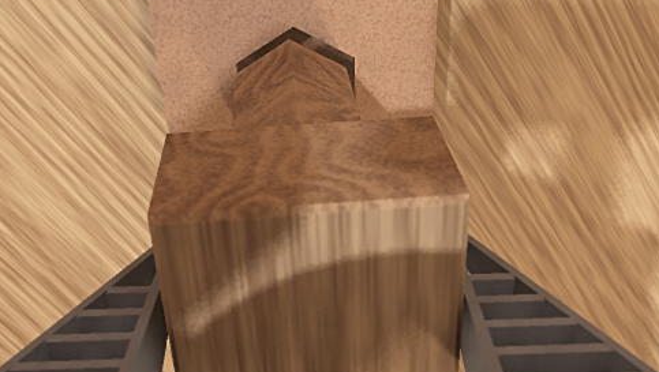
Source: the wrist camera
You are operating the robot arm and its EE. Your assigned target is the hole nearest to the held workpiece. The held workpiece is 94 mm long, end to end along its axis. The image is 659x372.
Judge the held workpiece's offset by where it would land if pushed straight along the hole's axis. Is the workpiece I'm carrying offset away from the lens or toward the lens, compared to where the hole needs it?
It's offset away from the lens.
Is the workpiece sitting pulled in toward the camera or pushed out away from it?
Pushed out away from the camera, 1 mm.
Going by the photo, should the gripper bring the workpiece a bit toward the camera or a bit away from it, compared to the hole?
A bit toward the camera, 1 mm.
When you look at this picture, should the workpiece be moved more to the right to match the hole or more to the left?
right
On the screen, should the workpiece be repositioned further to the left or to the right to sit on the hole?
It should be repositioned further to the right.
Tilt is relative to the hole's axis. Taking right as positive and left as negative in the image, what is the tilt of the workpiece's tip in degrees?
-2°
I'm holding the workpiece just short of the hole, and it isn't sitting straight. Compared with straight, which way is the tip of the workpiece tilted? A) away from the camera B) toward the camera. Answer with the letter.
A
